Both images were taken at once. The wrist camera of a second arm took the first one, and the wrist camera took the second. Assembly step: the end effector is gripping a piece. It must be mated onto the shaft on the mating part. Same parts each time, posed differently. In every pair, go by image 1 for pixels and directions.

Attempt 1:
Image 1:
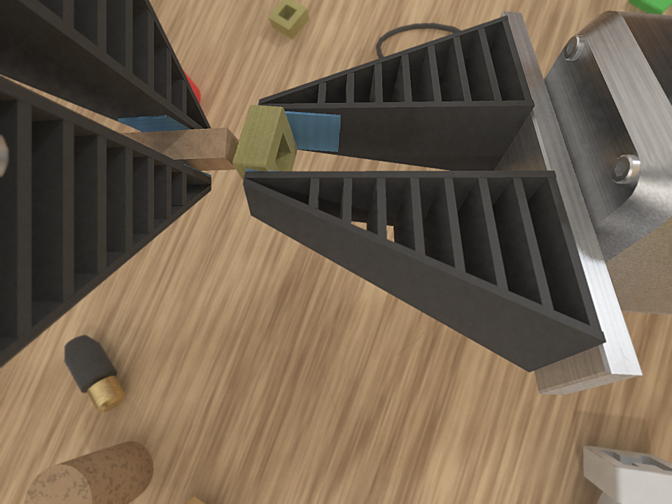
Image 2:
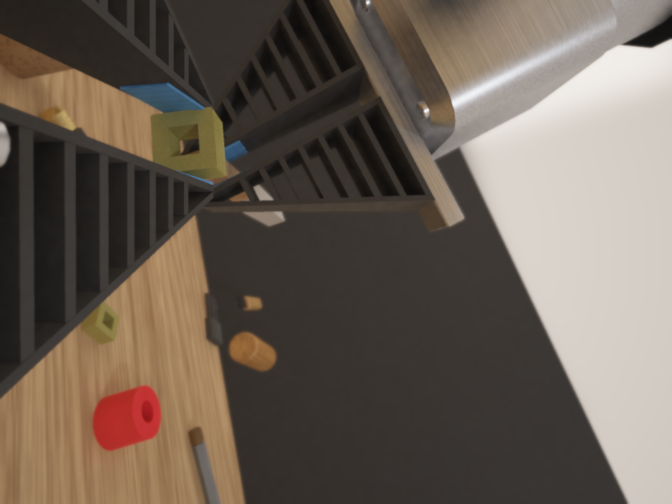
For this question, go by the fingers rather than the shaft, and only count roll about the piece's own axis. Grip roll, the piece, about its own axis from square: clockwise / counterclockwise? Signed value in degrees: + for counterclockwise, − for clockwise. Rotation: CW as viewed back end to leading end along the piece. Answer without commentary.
8
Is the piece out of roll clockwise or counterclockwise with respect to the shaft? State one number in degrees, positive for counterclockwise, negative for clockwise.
-12
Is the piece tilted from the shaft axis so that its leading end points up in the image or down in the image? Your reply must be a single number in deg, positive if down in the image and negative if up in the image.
-7
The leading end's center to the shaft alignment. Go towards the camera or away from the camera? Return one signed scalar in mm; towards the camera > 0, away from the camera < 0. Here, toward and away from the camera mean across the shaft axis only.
-1
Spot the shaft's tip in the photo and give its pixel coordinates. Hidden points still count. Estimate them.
[232, 149]
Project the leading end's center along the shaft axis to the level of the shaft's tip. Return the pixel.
[232, 154]

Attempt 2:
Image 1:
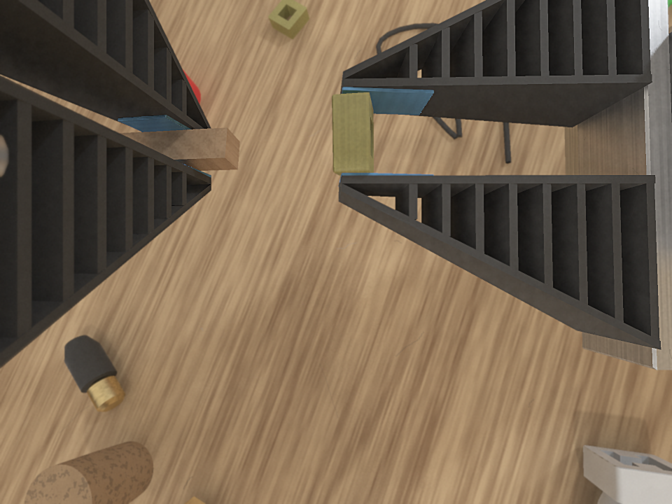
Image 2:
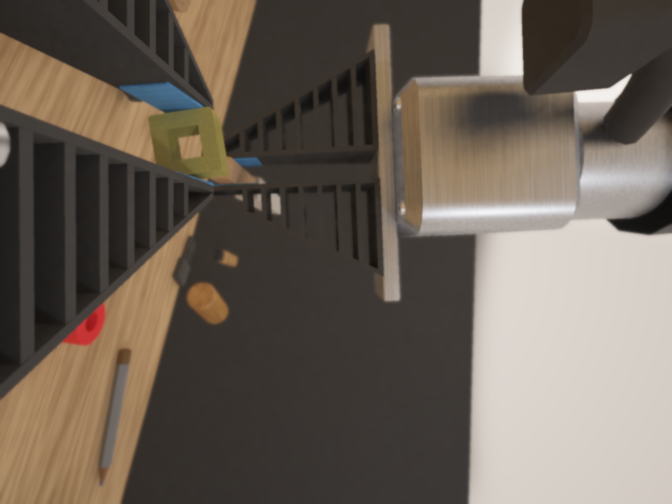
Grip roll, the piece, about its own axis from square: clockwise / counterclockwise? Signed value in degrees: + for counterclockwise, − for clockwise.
10
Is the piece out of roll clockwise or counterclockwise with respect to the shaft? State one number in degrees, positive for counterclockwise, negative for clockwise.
16
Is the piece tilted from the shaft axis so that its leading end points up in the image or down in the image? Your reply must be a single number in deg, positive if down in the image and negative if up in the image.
0
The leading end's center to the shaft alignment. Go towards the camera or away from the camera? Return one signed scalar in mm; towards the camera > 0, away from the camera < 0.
-1
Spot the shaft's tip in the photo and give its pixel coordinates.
[232, 149]
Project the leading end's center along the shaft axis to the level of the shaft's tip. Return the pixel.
[231, 144]

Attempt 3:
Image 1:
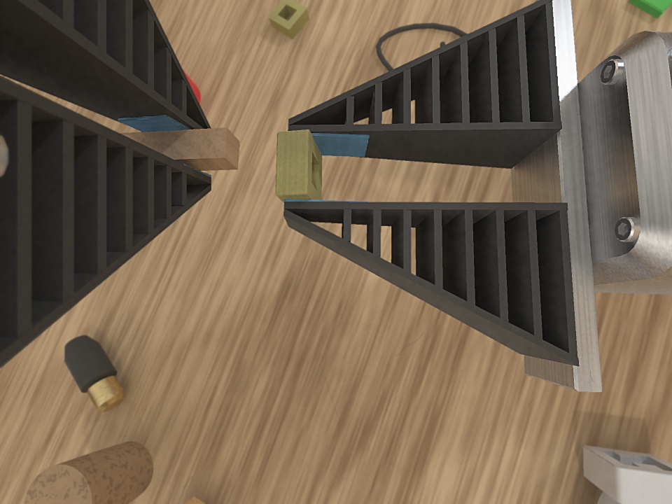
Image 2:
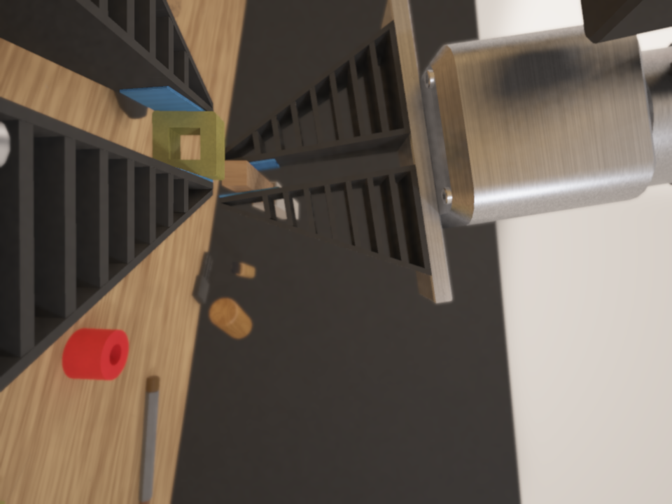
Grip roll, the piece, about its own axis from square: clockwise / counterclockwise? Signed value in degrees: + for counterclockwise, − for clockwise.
0
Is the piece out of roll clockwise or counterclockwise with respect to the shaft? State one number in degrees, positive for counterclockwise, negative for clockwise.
0
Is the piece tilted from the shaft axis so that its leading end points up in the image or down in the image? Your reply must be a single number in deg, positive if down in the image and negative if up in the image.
1
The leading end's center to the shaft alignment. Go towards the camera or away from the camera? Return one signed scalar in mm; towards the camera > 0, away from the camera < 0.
5
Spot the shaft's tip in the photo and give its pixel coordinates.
[232, 149]
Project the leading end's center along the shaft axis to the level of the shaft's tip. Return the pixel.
[243, 176]

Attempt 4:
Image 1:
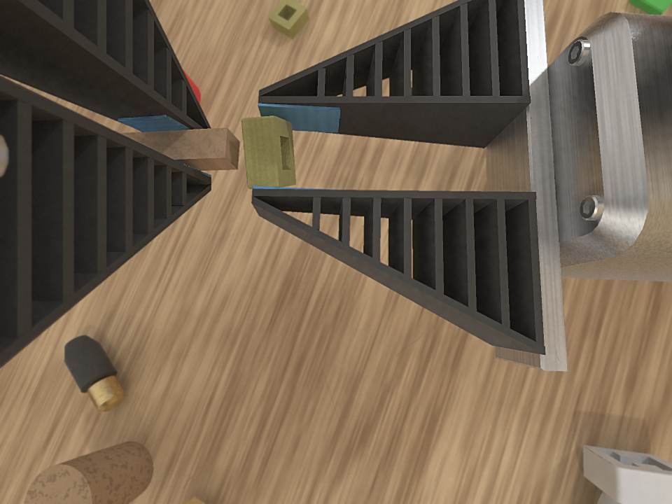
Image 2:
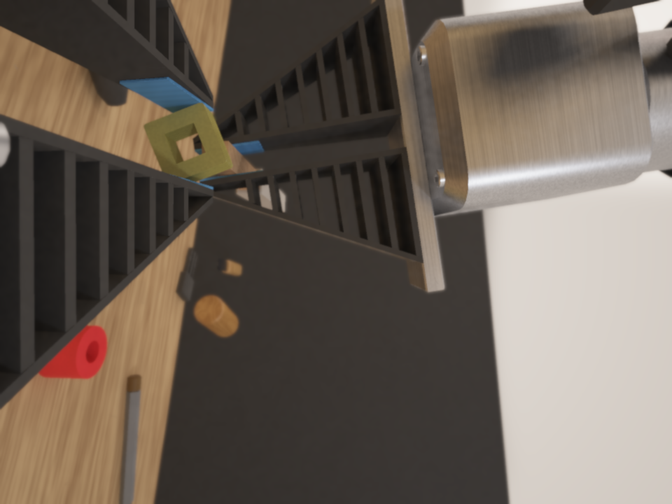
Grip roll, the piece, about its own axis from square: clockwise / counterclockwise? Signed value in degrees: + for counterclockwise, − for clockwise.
22
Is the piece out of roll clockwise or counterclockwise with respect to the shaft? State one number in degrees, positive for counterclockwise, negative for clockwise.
22
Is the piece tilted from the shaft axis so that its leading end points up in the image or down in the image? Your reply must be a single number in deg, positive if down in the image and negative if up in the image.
1
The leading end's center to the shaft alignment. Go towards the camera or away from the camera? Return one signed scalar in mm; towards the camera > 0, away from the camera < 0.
4
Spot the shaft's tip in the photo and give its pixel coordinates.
[232, 149]
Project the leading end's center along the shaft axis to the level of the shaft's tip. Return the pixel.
[239, 155]

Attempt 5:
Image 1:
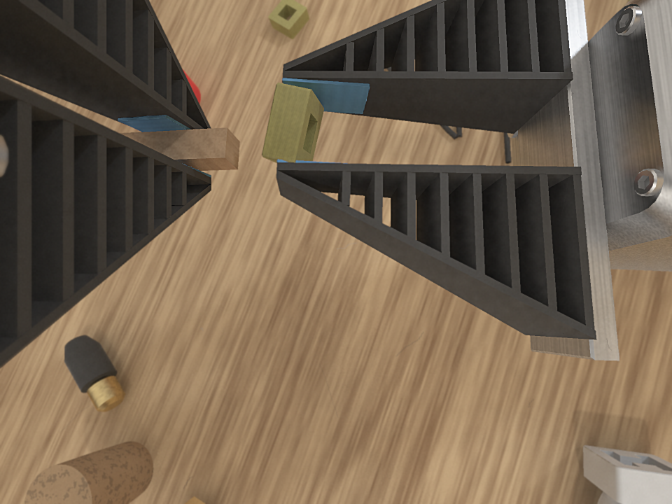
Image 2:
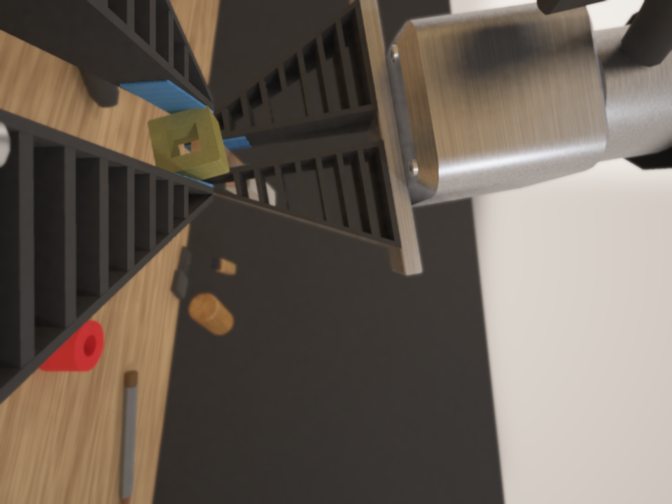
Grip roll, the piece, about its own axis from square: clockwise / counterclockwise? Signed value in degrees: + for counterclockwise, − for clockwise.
17
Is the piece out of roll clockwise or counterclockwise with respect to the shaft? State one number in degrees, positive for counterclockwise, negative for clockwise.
15
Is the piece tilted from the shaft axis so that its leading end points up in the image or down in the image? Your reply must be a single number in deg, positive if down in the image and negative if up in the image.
-14
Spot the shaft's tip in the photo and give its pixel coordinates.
[232, 149]
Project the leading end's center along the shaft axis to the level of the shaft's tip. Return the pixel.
[231, 129]
